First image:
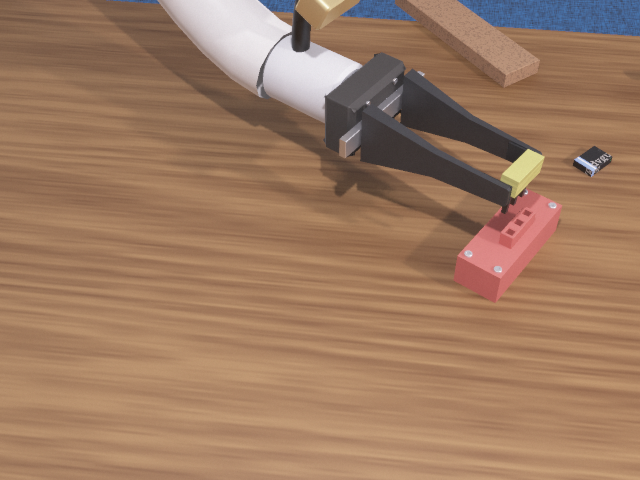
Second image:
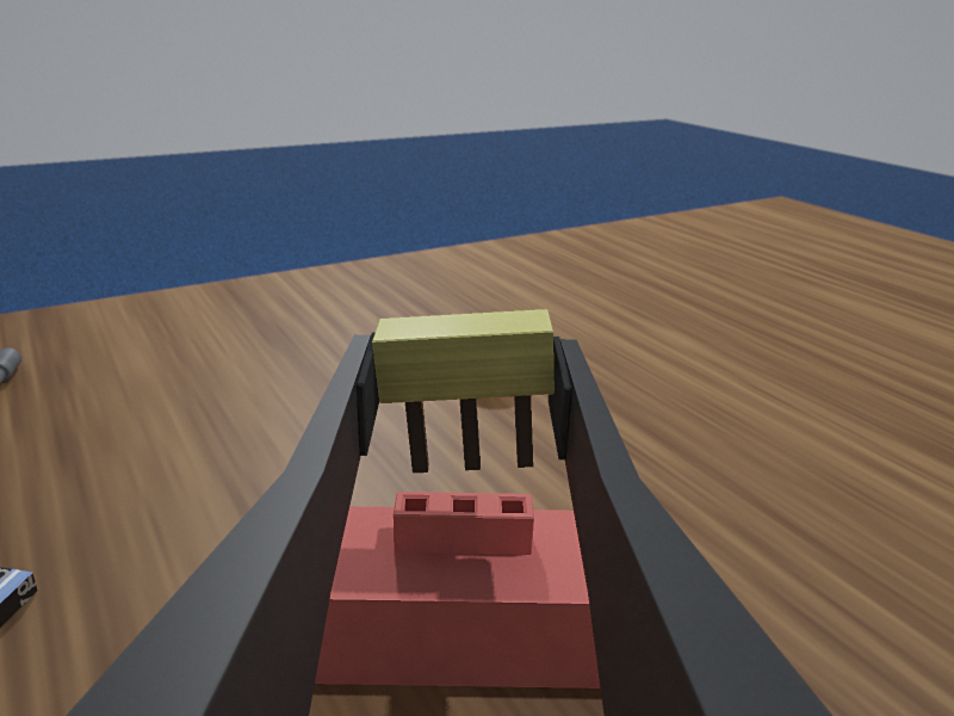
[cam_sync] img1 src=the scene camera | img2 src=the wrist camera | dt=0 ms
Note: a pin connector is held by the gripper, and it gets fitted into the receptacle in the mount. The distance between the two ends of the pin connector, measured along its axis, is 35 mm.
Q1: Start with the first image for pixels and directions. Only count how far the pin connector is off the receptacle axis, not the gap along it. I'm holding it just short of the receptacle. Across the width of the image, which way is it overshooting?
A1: To the left.
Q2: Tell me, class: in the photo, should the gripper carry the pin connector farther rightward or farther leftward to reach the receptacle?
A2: It should carry it farther rightward.
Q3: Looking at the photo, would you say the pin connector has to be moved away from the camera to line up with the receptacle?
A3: No
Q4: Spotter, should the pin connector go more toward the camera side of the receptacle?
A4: Yes
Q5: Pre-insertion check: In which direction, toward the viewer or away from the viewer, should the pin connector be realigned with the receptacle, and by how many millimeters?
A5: Toward the viewer, 0.8 mm
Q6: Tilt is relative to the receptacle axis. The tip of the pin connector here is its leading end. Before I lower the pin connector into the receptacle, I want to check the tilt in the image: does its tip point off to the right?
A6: No
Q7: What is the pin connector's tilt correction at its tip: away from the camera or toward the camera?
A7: The tip needs 4.0° away from the camera.
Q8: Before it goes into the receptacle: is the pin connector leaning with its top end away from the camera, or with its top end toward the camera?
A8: away
